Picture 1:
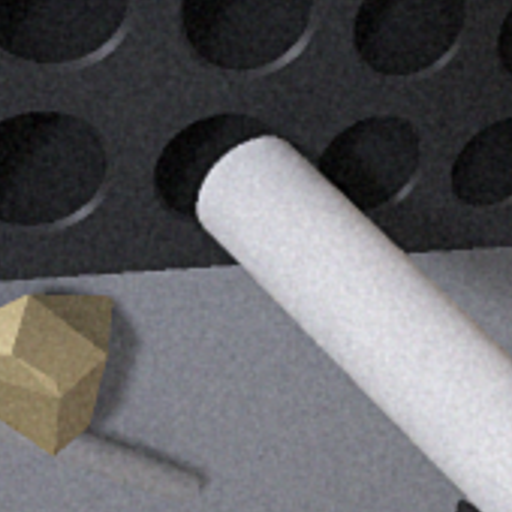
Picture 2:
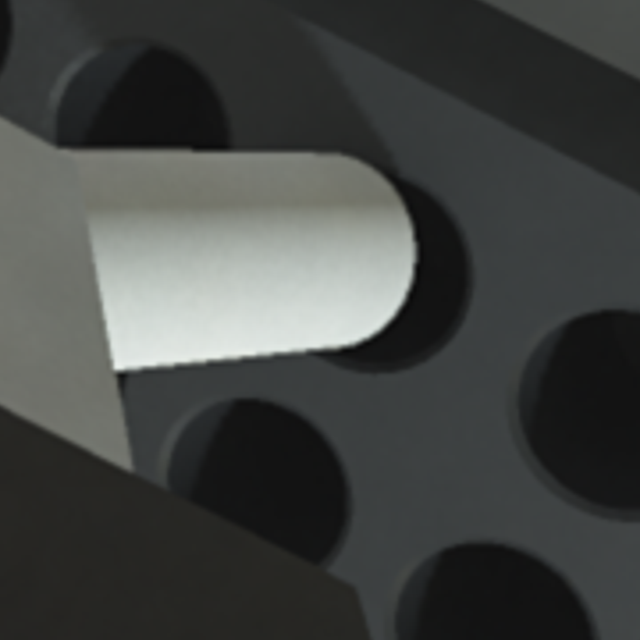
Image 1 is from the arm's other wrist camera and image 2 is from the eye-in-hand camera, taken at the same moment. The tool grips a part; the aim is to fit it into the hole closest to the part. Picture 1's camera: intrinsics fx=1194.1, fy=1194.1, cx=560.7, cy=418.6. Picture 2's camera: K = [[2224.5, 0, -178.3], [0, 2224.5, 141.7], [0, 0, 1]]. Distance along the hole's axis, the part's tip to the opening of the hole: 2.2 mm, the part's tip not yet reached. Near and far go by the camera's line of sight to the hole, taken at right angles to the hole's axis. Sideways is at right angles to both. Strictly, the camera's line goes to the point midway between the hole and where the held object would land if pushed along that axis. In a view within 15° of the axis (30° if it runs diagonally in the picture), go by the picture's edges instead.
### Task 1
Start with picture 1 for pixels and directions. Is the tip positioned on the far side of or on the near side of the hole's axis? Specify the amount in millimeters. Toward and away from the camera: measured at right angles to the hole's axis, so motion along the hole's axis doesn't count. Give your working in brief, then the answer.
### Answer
Picture 1: tip at [244, 183], hole at [219, 171]
Picture 2: tip at [332, 249], hole at [366, 269]
Let g be the gap along the axis, d the offset away from picture 1's camera, and s the offset to the right in picture 1
s ≈ 2.2 mm
In picture 1 it looks 3.4 mm out along the axis: 0.66 g + 0.75 d - 0.01 s = 3.4
In picture 2 it looks -3.2 mm across the axis (down is positive): -0.91 d - 0.41 s = -3.2
Solving: g = 2.3 mm, d = 2.5 mm
Answer: far side, 2.5 mm
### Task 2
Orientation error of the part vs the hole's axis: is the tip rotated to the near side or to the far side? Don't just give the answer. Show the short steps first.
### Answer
If it were straight, the part would be seen about 42° from end-on
It's seen about 53° from end-on
Its back end leans 53 - 42 = 11° to the far side, so its tip points to the near side
Answer: near side
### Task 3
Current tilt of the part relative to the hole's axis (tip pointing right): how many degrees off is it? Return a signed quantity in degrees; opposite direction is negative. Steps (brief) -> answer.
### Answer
Tip at [244, 183]
50 mm back along its center line: [458, 394]
If it were straight, that would be at [388, 407]
The difference has a component of 67.3 px right
At about 7.35 px/mm, that's 67.3 / 7.35 = 9.2 mm
Its back end leans asin(9.2 / 50) = 11° that way, so its tip points left
Answer: -11
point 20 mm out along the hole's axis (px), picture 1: [271, 252]
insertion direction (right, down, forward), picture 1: [-0.52, -0.69, 0.50]
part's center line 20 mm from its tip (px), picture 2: [215, 255]
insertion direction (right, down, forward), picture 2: [0.52, -0.14, 0.85]
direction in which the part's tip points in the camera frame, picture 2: [0.68, 0.01, 0.73]
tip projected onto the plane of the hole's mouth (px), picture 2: [339, 245]
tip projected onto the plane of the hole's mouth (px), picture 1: [239, 175]
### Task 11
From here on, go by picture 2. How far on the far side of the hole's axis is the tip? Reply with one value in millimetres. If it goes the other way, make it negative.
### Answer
1.0
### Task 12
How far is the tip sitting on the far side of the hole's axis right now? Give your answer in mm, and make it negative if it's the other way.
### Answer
1.0
